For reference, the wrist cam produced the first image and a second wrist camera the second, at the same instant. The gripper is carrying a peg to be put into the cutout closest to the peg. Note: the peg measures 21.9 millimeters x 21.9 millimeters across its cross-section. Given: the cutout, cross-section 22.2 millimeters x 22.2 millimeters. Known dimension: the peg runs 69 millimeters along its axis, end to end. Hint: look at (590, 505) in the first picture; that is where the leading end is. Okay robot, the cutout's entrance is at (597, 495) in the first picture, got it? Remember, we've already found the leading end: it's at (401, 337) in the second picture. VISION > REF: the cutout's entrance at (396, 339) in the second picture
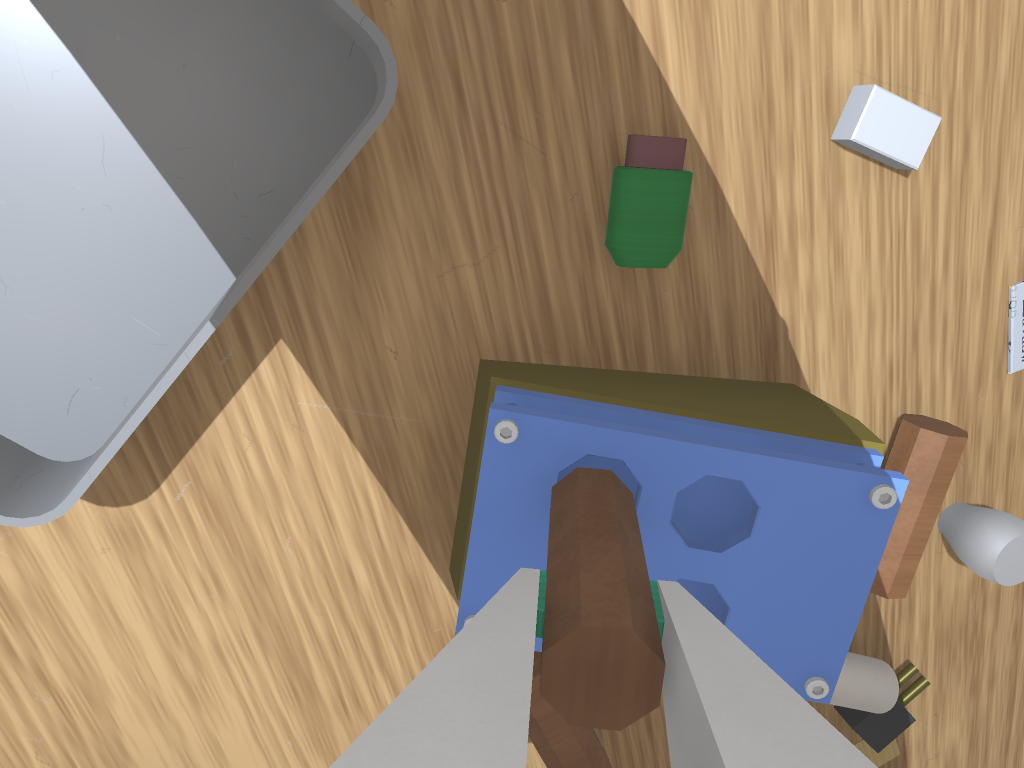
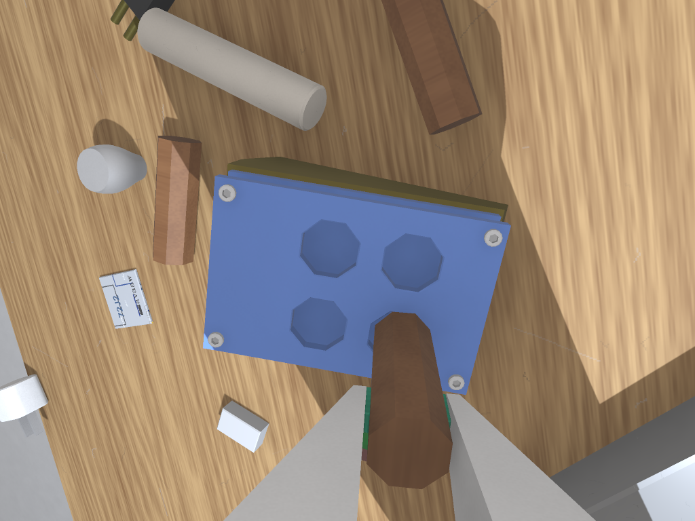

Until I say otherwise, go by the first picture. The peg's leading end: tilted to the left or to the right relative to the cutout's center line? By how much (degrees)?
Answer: 0.0 deg
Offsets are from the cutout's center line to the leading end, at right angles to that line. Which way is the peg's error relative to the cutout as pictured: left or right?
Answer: Left
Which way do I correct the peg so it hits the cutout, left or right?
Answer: right
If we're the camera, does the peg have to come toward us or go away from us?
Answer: toward us
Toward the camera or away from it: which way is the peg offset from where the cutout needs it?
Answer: Away
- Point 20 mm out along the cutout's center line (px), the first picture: (600, 531)
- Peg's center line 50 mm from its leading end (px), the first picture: (597, 616)
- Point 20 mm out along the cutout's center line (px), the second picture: (397, 363)
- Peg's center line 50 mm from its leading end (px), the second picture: (406, 411)
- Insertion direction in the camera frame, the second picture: [0.08, -0.29, 0.95]
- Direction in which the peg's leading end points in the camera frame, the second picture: [0.08, -0.29, 0.95]
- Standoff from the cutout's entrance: 2.4 mm
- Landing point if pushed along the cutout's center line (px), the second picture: (401, 335)
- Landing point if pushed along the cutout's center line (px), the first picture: (590, 501)
